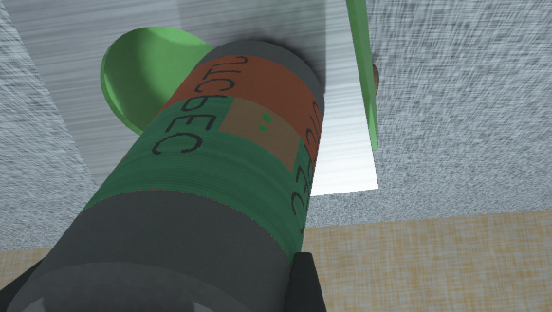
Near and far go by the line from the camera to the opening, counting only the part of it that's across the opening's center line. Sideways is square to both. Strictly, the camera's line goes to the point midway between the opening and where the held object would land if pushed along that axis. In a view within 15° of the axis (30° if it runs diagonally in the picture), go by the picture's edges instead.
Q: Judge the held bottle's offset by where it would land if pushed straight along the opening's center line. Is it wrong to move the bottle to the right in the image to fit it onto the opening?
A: Yes
